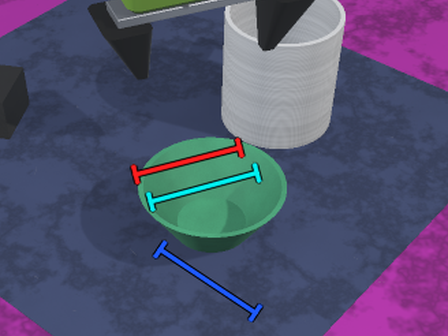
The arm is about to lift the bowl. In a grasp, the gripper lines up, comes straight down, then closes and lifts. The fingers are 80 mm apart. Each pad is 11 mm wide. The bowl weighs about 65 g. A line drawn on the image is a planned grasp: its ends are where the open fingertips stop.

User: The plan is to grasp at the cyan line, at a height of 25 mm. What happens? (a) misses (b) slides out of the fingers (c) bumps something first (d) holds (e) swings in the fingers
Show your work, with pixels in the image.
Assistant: Open fingertips: [150, 201] and [256, 172]
Way in: a finger hits the bowl at [141, 185].
Answer: c
